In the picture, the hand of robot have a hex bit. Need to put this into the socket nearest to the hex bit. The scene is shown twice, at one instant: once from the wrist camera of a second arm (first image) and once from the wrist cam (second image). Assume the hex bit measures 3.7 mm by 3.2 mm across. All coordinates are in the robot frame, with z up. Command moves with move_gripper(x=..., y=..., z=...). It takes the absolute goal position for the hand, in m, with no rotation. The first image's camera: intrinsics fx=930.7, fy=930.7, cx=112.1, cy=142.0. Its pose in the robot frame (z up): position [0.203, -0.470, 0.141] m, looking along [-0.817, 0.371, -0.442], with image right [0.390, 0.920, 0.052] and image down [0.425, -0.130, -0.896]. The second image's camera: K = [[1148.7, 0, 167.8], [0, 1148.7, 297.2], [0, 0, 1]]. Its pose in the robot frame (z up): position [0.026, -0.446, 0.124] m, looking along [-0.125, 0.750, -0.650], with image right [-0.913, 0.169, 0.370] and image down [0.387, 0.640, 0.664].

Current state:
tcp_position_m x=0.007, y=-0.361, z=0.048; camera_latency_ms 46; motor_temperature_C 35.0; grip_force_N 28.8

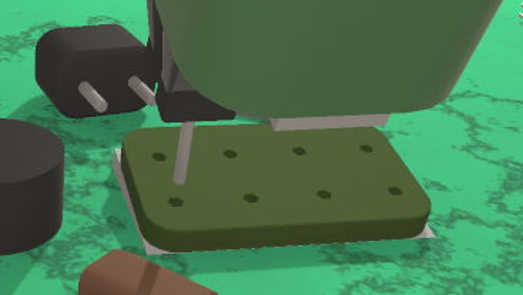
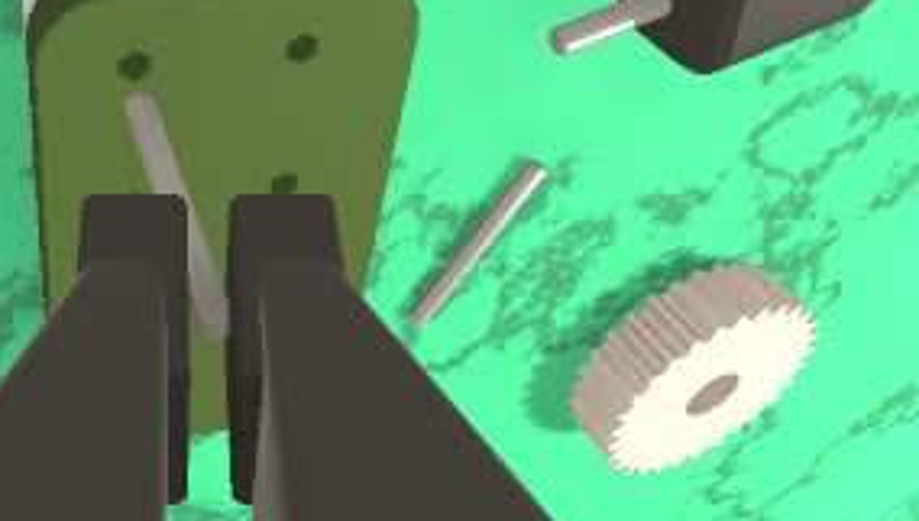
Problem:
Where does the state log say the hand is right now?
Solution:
x=0.007, y=-0.361, z=0.048

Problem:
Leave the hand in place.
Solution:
move_gripper(x=0.007, y=-0.361, z=0.048)

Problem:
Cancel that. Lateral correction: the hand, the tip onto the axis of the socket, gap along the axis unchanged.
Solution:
move_gripper(x=0.006, y=-0.360, z=0.048)
